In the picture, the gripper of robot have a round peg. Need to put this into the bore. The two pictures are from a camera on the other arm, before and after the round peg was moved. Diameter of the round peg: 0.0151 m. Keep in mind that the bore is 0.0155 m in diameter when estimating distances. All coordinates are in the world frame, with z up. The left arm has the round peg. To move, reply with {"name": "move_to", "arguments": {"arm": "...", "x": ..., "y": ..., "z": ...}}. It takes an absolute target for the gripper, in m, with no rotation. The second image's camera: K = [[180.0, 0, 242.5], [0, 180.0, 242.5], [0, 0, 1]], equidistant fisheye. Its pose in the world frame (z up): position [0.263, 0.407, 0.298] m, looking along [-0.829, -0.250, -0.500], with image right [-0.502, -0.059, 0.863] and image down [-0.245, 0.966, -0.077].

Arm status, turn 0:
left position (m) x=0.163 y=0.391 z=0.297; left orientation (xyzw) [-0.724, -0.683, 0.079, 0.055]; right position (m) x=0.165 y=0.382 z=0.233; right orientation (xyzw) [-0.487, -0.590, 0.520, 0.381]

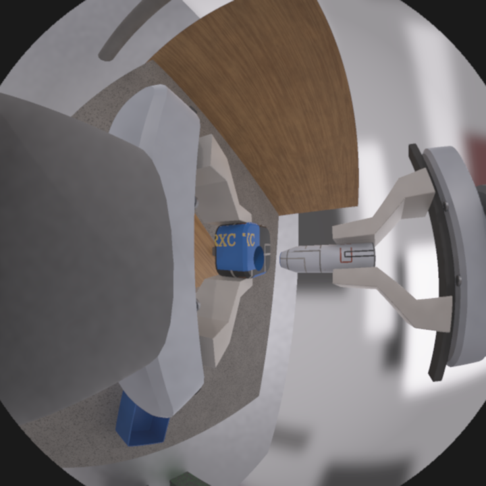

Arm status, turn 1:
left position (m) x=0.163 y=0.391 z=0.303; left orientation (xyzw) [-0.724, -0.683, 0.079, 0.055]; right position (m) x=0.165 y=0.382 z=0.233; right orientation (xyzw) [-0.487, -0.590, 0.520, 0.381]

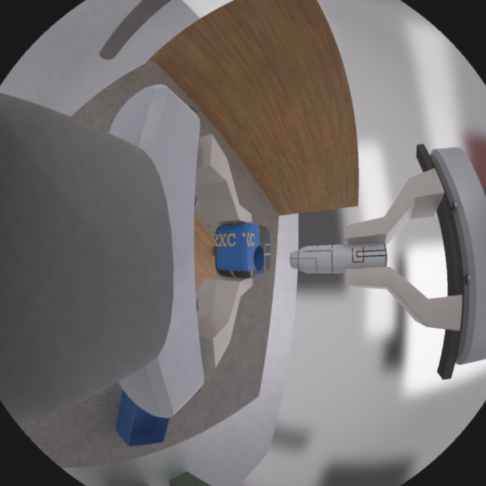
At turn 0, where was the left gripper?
x=0.163 y=0.391 z=0.297
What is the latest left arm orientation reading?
[-0.724, -0.683, 0.079, 0.055]
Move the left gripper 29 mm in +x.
{"name": "move_to", "arguments": {"arm": "left", "x": 0.192, "y": 0.391, "z": 0.303}}
